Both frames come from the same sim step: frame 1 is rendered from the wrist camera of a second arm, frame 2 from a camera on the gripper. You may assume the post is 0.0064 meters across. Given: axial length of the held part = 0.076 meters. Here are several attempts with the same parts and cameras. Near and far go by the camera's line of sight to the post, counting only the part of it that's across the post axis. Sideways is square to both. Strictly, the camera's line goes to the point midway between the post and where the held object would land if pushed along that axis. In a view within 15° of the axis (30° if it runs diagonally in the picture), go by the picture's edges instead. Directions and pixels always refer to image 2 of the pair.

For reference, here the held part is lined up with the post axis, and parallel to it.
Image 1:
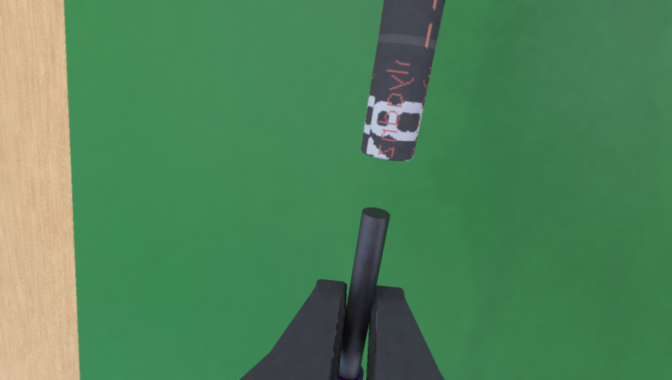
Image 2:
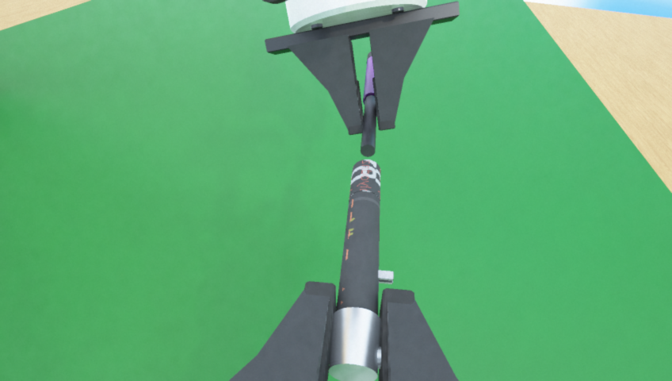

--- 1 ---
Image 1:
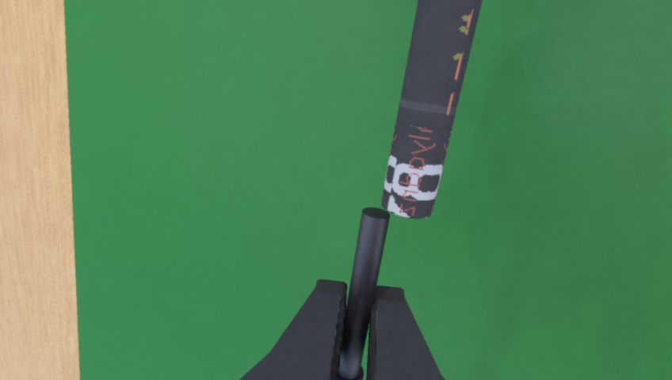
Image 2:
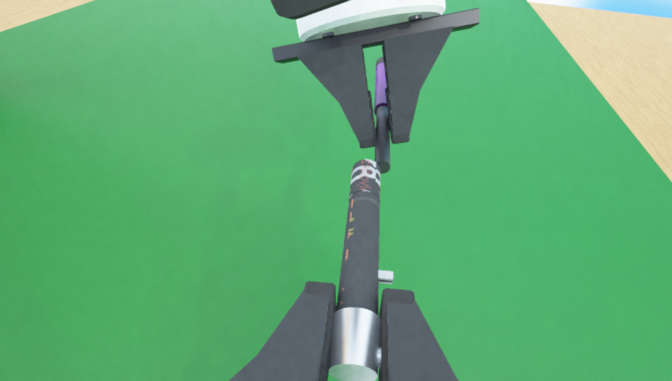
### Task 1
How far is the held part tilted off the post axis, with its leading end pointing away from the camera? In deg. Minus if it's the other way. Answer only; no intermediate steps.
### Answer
0
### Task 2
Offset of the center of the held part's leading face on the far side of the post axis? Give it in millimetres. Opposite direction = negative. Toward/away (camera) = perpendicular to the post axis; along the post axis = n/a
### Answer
-0.3
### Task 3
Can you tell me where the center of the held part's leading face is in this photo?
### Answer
(366, 170)
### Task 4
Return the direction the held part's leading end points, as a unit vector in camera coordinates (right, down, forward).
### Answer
[0.11, -0.66, 0.75]
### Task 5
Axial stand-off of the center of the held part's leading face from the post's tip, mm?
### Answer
2.6 mm

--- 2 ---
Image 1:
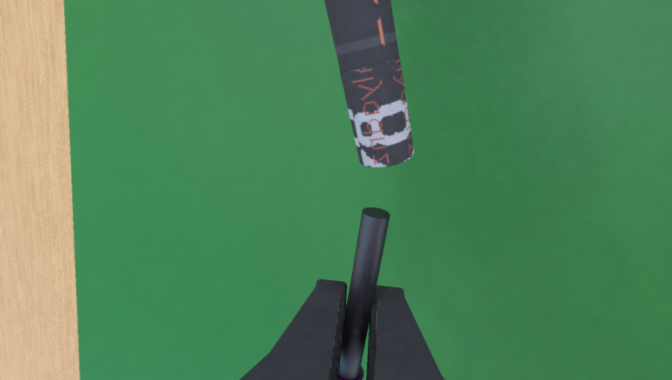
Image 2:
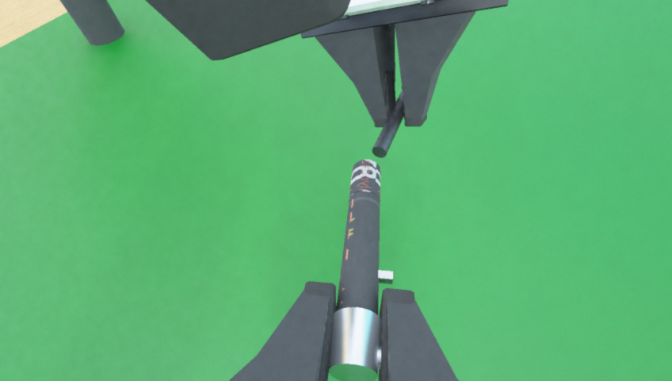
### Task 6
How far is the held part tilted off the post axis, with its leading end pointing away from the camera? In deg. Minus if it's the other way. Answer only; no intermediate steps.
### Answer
16
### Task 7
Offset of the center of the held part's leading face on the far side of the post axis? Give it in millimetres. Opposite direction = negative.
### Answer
-2.5
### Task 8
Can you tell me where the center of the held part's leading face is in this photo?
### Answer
(366, 170)
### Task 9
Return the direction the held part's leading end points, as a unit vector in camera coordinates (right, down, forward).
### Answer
[0.11, -0.66, 0.75]
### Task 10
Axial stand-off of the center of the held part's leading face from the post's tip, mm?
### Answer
13.7 mm

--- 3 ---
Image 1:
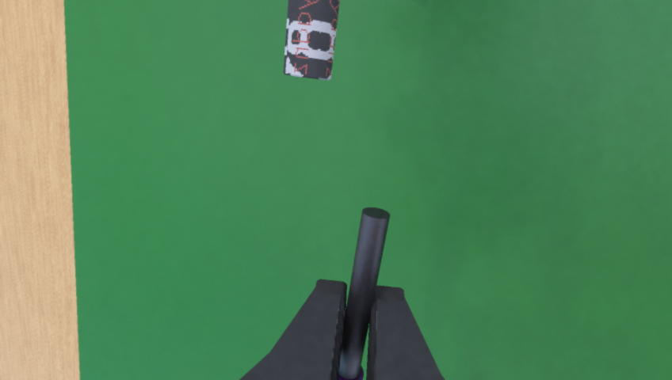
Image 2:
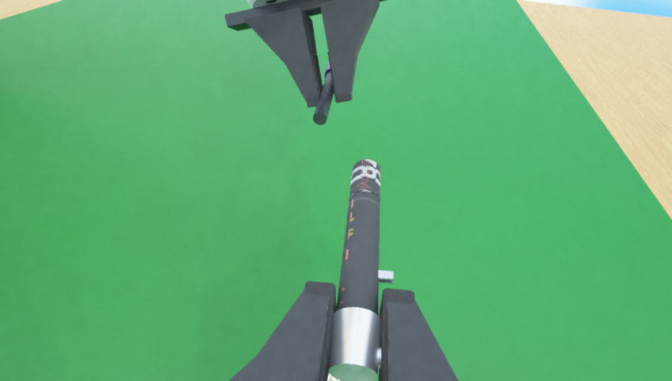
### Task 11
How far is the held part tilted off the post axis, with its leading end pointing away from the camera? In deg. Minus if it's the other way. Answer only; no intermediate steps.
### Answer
0
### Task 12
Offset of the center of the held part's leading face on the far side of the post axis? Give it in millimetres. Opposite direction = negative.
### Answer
3.7
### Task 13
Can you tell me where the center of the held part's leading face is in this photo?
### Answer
(366, 170)
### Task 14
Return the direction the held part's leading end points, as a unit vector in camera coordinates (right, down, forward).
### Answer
[0.11, -0.66, 0.75]
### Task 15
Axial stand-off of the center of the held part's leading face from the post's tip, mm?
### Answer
26.8 mm

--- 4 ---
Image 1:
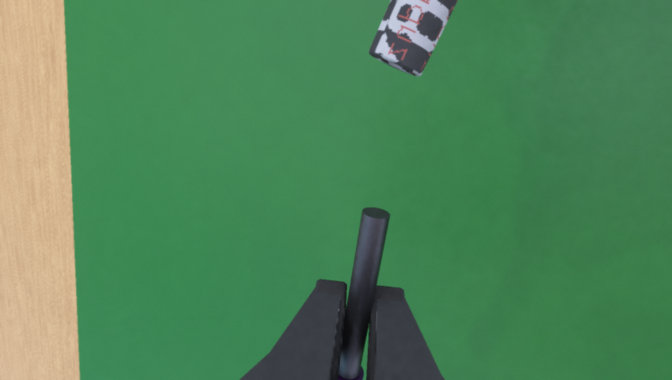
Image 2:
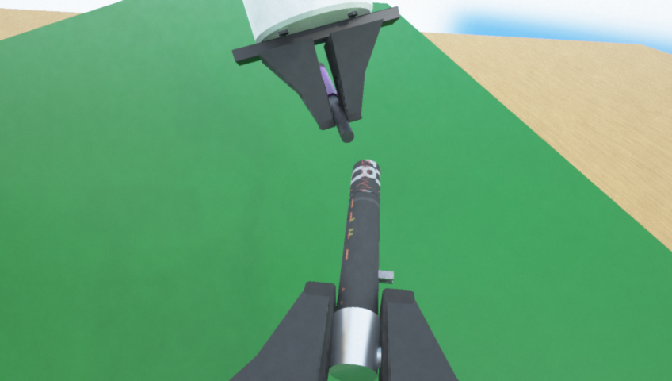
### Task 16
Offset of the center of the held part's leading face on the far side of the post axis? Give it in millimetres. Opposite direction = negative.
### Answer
-0.3
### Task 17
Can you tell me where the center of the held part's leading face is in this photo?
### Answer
(366, 170)
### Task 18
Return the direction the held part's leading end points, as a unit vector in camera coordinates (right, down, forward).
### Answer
[0.11, -0.66, 0.75]
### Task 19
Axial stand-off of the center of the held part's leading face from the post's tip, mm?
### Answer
31.5 mm

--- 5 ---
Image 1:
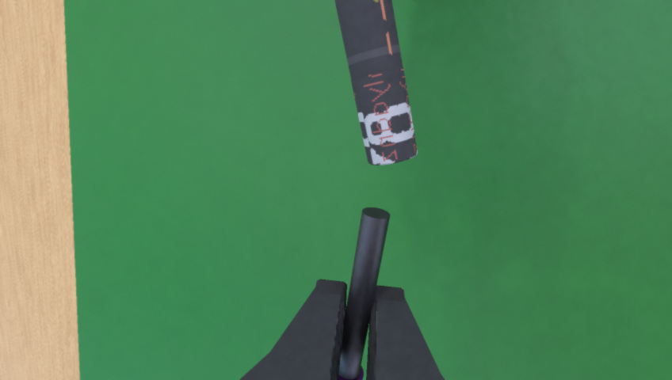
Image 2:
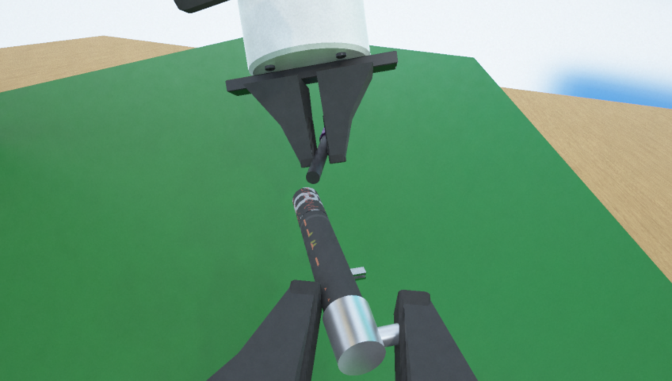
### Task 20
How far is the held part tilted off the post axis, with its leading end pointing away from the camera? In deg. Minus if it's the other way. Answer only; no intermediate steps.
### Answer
9
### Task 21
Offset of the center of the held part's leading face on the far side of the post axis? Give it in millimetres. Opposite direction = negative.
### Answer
4.0
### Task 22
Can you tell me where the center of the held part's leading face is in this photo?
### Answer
(305, 199)
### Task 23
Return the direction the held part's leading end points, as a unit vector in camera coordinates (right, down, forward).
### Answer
[-0.24, -0.45, 0.86]
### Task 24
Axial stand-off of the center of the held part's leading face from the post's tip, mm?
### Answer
12.2 mm
